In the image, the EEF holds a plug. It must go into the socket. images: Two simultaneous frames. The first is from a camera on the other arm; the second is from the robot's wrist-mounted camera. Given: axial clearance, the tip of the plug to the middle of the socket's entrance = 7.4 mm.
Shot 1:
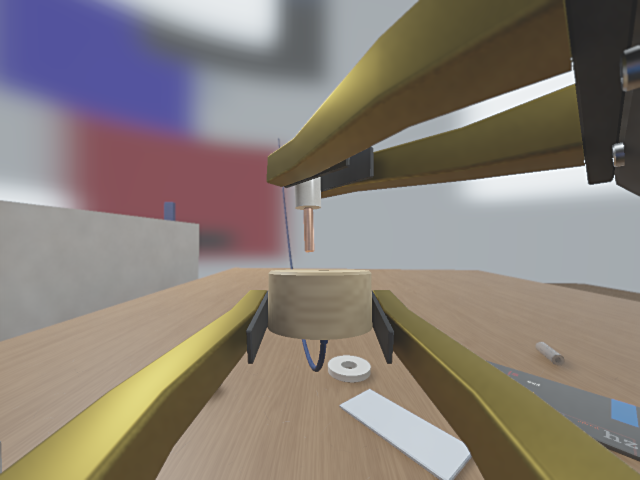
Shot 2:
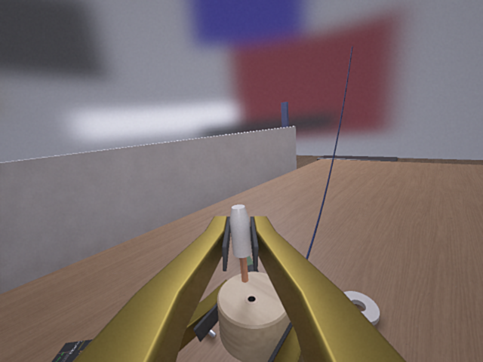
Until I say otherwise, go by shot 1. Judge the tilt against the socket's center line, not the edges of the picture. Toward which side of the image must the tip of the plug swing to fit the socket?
Left
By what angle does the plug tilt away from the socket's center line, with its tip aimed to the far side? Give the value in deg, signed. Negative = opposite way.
2
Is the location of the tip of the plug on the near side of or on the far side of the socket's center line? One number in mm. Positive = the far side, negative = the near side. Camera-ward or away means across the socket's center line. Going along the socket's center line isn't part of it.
2
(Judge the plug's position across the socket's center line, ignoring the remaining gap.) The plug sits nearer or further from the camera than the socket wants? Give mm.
Further, 2 mm.
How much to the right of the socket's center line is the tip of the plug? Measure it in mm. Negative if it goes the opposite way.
-6
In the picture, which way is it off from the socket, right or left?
left
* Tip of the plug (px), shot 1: (309, 252)
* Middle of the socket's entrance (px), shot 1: (323, 270)
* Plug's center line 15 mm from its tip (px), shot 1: (308, 215)
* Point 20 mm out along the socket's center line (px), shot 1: (323, 220)
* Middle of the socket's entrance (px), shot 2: (251, 298)
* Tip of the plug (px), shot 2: (245, 281)
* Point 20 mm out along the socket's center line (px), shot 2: (250, 266)
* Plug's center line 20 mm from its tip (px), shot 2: (242, 249)
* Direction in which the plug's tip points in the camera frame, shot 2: [0.09, 0.98, 0.19]
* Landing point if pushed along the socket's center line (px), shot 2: (245, 292)
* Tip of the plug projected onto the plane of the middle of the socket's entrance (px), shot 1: (309, 270)
